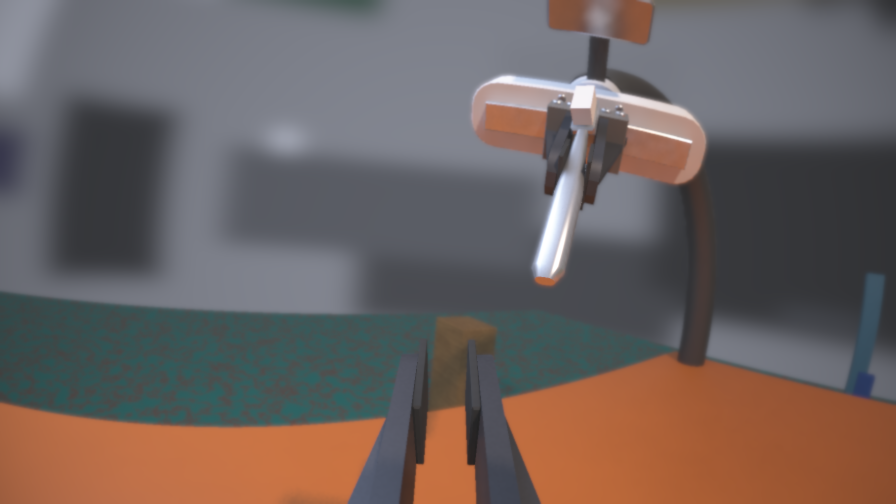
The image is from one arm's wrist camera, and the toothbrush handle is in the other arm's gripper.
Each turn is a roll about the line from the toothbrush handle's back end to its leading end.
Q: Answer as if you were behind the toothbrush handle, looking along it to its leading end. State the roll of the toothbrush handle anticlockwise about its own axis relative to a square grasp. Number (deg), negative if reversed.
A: -13
